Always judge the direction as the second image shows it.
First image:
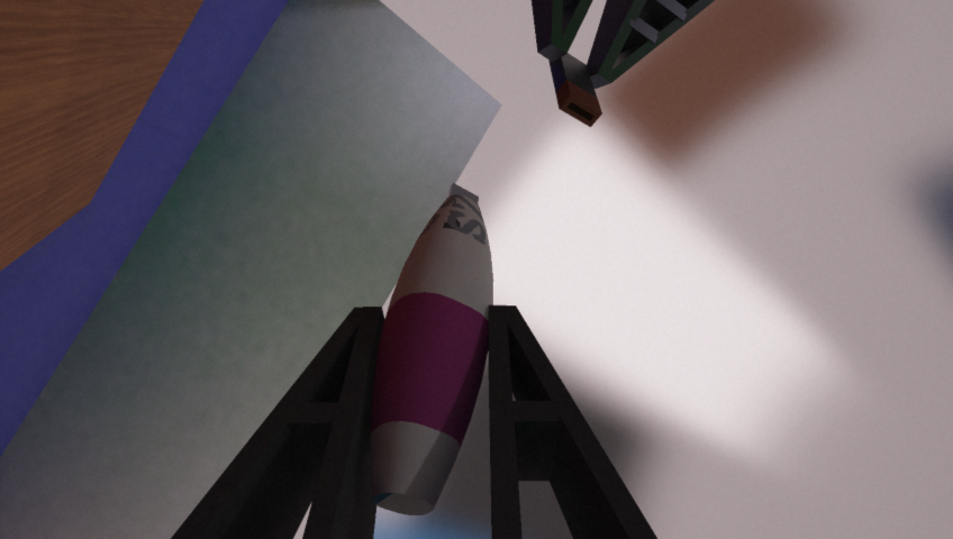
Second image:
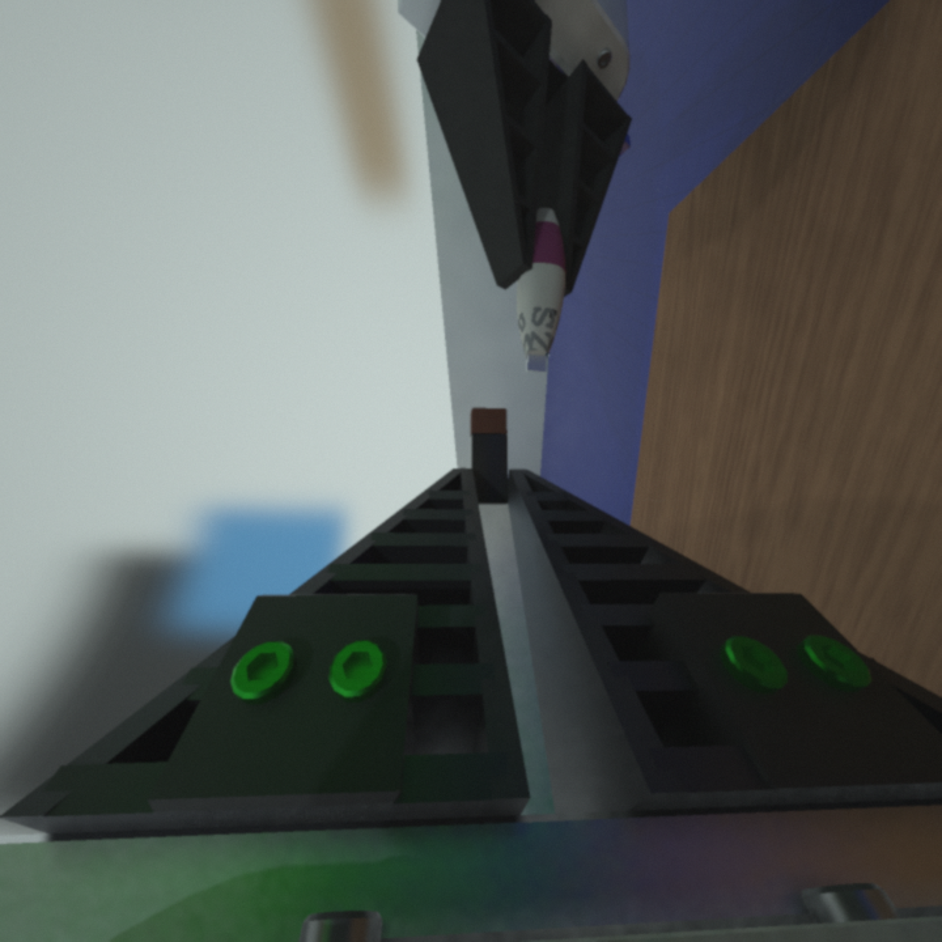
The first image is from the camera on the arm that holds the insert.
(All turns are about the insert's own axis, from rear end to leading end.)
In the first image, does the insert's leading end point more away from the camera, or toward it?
Away
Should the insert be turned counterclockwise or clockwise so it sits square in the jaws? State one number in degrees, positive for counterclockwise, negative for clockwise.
-32
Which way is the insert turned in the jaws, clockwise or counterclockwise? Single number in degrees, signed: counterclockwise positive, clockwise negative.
32
